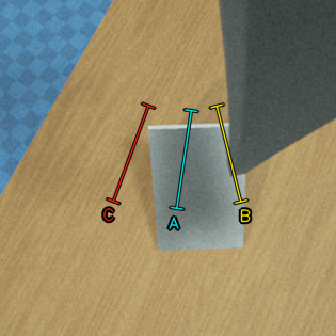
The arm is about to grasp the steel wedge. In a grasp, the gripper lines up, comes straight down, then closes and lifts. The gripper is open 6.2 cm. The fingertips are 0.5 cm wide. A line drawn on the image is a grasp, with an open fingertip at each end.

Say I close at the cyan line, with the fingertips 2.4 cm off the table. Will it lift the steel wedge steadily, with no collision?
No.
